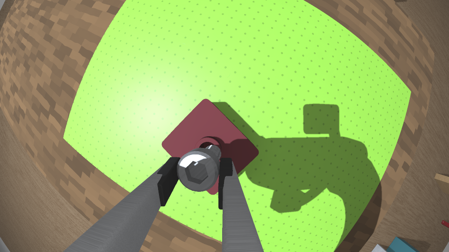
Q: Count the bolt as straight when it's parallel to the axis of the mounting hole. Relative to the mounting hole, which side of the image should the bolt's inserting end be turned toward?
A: Left
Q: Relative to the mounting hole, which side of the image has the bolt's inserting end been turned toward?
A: Right
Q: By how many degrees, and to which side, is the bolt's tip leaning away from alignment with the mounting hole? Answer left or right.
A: 3 degrees, right
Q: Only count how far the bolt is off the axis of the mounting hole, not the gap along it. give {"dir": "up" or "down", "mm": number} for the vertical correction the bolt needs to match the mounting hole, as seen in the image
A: {"dir": "up", "mm": 1.9}
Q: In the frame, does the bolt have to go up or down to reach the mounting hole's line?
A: It has to go up in the frame.
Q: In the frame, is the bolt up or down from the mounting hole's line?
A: It's down from the line in the frame.
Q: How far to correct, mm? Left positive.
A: 4.8 mm
